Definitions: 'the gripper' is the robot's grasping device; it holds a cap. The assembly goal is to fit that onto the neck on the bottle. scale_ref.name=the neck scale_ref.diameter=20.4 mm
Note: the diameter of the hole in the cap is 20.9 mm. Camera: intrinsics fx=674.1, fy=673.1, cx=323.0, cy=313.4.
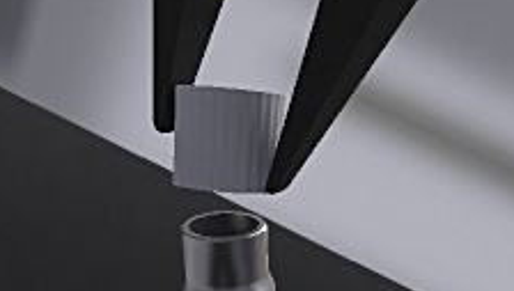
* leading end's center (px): [226, 187]
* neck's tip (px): [223, 224]
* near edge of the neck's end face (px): [224, 239]
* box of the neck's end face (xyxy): [182, 211, 264, 239]
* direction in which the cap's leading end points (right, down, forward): [-0.09, 0.96, 0.26]
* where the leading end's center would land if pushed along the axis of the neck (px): [229, 221]
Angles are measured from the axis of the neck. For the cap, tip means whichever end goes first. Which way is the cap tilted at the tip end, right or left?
Left
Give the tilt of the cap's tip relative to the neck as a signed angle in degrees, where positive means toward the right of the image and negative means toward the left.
-7°
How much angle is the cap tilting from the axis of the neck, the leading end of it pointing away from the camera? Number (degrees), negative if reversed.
-11
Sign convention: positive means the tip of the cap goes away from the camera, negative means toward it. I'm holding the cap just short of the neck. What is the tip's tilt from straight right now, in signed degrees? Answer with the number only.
-11
